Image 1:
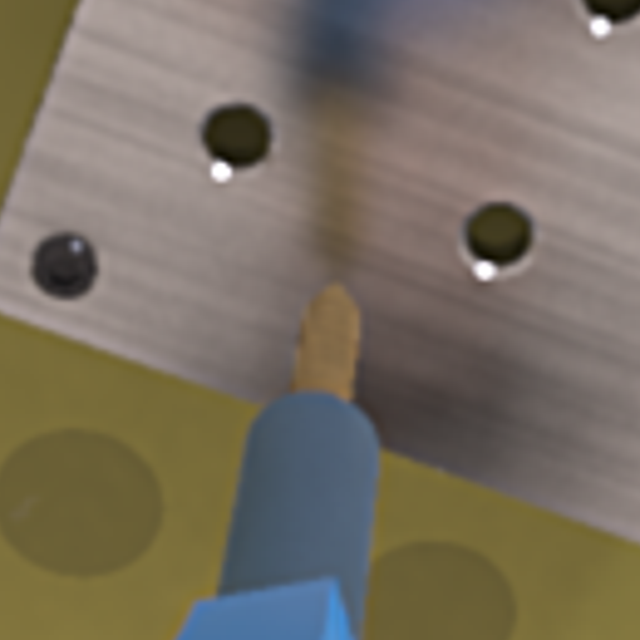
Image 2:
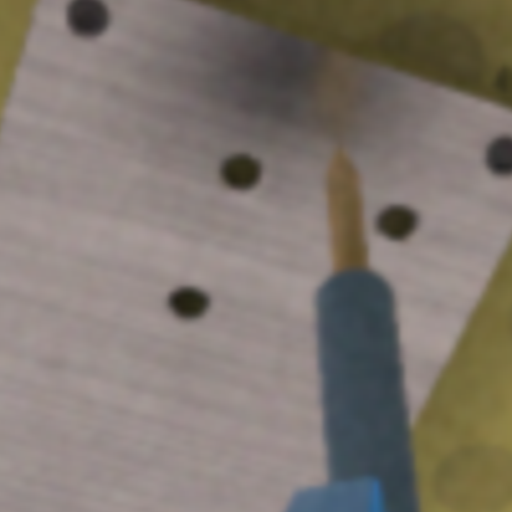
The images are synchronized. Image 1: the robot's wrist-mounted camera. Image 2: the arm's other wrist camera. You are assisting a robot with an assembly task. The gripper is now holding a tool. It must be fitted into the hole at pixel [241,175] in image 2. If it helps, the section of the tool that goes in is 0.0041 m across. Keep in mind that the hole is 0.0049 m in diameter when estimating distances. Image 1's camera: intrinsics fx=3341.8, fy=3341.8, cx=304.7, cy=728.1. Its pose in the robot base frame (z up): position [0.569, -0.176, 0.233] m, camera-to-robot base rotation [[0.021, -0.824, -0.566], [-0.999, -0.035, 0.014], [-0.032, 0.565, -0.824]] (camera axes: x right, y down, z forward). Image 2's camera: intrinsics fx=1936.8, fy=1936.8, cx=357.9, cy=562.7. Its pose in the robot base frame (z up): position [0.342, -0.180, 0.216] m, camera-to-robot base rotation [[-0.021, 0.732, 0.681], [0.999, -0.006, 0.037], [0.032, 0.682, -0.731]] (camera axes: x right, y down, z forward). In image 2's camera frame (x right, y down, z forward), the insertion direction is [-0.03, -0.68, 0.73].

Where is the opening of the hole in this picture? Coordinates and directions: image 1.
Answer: (499, 239)

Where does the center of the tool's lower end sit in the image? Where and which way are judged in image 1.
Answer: (336, 286)

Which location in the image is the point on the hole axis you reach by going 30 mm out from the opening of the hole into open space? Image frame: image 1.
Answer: (507, 450)

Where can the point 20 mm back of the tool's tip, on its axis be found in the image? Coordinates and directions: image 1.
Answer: (319, 402)

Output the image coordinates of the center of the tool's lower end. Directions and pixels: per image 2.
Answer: (339, 146)

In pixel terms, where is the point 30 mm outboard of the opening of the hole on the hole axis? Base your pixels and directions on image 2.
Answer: (238, 326)

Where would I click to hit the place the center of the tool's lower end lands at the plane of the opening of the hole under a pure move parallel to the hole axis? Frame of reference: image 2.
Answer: (339, 146)

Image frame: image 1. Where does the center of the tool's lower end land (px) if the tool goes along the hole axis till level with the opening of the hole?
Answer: (336, 285)

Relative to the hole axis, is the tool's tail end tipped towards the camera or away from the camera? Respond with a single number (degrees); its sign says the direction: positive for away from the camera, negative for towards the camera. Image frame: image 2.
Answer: 4

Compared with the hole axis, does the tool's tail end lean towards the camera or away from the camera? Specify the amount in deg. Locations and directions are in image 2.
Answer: 4° away

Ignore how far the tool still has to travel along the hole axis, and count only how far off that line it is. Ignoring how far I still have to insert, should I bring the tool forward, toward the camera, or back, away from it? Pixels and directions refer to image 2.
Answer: I should bring it back.

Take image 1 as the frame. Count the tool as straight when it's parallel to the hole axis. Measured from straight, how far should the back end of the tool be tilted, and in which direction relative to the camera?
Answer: 4°, away from the camera

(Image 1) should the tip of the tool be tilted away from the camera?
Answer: no
